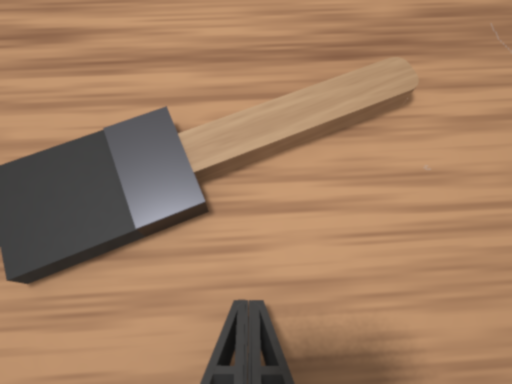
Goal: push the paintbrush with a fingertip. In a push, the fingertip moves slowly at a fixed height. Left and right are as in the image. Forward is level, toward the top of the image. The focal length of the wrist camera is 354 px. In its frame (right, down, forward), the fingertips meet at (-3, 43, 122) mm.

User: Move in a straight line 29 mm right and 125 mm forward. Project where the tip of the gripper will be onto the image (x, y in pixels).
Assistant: (312, 32)

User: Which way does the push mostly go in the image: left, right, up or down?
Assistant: up

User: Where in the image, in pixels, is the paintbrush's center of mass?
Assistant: (187, 159)

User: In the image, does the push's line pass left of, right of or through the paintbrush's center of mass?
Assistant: Right of it

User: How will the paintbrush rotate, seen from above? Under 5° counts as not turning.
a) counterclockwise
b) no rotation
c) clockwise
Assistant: a

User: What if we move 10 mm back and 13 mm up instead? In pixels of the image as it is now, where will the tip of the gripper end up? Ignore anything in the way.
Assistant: (248, 349)
